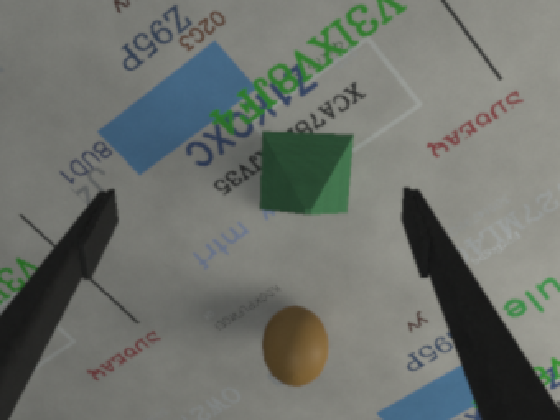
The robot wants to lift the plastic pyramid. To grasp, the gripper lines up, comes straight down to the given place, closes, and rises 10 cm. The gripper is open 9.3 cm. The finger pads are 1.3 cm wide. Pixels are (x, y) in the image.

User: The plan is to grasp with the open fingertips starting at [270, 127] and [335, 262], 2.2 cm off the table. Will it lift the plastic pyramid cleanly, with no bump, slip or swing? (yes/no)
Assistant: no
